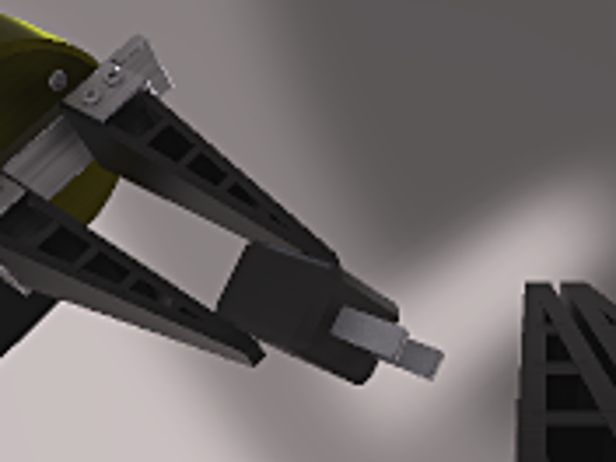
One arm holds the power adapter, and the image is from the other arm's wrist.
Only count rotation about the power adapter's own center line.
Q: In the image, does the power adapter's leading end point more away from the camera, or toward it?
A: toward
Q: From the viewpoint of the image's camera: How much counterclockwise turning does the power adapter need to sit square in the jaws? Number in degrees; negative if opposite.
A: -20
